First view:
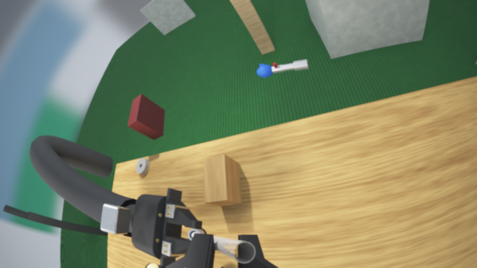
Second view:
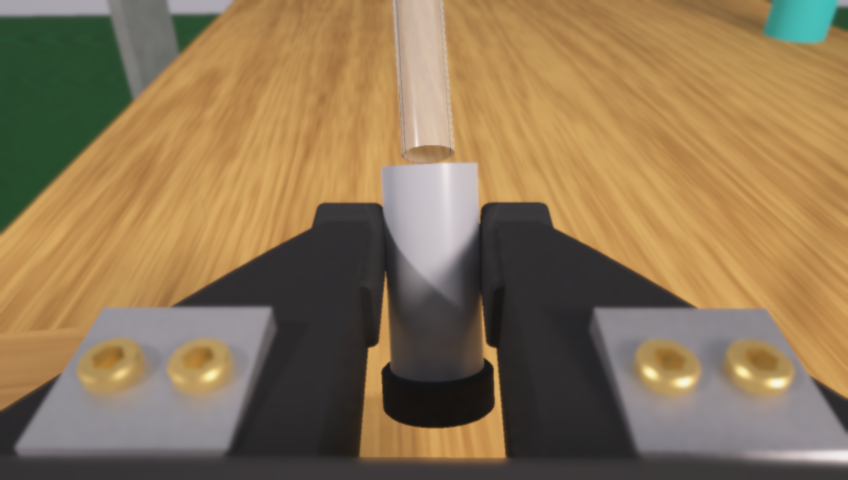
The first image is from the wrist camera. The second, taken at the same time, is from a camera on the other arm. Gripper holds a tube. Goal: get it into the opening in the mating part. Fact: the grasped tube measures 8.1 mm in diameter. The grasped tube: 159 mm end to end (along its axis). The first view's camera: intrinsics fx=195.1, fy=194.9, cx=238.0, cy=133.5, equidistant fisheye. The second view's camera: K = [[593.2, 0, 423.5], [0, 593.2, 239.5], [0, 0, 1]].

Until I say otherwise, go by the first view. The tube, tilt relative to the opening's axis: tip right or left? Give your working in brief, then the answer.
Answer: Tip at (195, 235)
50 mm back along its center line: (201, 237)
If it were straight, that would be at (183, 236)
The difference has a component of 17.6 px right
At about 1.13 px/mm, that's 17.6 / 1.13 = 15.6 mm
Its rear end leans asin(15.6 / 50) = 18° that way, so its tip points left
So: left
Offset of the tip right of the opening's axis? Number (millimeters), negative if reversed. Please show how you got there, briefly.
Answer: Tip at (195, 235), opening at (193, 235)
Gap along the axis ≈ 1.7 mm
Pushed straight in, it lands at (195, 235)
Its miss has a component of 1.7 px right
Scale that way ≈ 0.88 px/mm
Offset = 1.7 / 0.88 = 1.9 mm
So: +1.9
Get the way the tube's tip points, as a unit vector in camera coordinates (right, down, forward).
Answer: [-0.31, 0.45, 0.84]
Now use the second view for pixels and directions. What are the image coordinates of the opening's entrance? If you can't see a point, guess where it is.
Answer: (428, 165)
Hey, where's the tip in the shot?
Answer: (428, 154)
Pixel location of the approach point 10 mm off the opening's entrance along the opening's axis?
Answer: (426, 97)
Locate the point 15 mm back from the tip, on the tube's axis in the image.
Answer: (422, 65)
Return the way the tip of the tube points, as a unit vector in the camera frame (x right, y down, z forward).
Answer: [0.06, 0.98, -0.21]
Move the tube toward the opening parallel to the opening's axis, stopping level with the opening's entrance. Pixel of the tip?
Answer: (428, 165)
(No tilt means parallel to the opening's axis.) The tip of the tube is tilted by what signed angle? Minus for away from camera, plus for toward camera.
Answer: +18°
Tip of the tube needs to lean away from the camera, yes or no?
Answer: Yes
